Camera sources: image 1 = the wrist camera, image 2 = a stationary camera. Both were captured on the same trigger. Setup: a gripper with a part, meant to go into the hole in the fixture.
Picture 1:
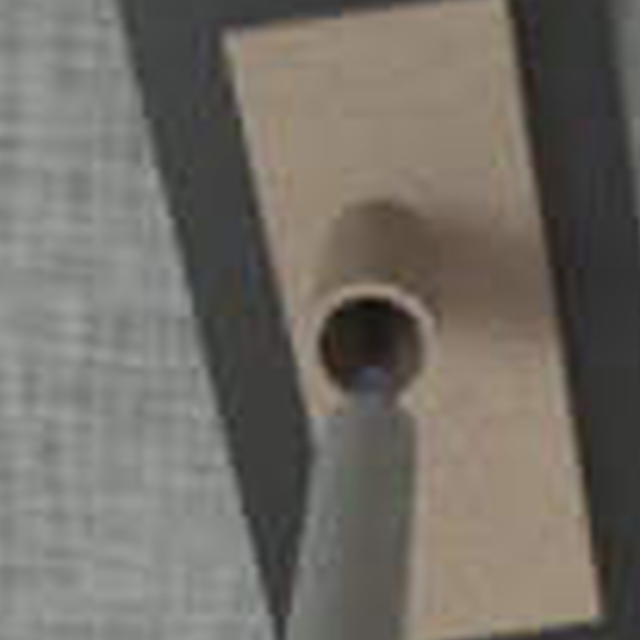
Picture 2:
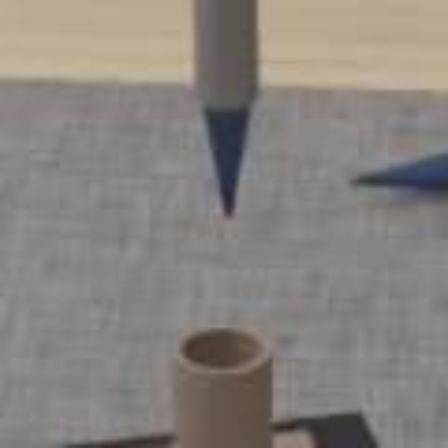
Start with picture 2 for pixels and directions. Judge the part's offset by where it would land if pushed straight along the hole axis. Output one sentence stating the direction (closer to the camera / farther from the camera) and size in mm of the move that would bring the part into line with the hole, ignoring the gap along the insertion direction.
Move it 6 mm closer to the camera.

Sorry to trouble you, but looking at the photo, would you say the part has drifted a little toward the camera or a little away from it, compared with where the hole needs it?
away

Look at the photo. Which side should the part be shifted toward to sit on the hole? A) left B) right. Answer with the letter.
A

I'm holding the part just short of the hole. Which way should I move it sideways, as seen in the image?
Left.

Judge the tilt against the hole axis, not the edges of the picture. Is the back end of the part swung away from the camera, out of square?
No

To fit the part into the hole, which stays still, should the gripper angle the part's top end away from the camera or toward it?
Angle the top end 2 degrees away from the camera.
